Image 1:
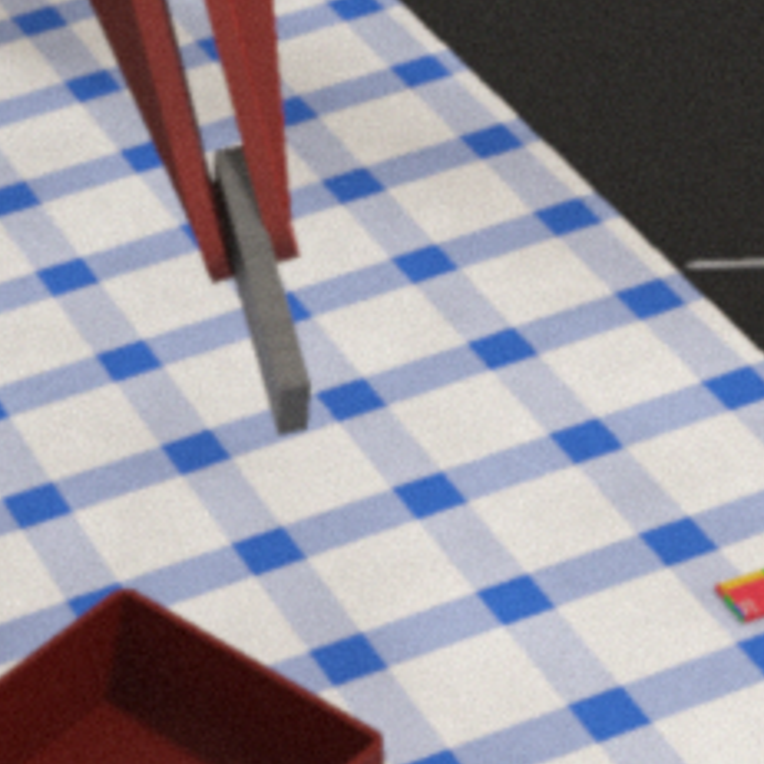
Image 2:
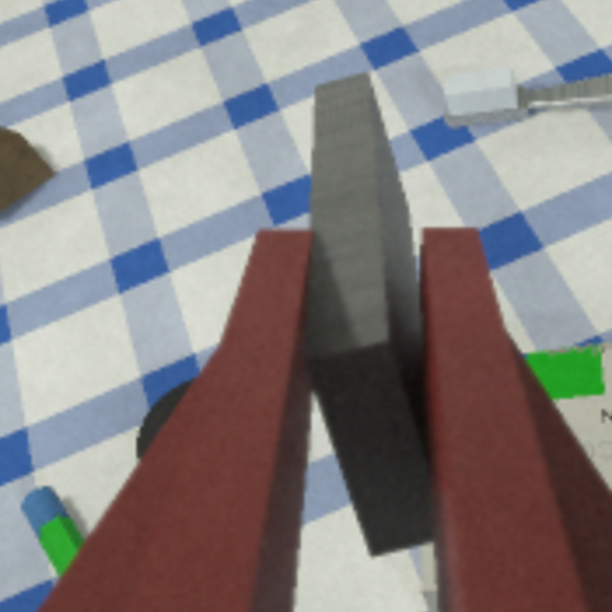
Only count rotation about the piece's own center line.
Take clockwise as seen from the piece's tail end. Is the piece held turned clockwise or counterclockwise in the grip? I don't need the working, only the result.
counterclockwise
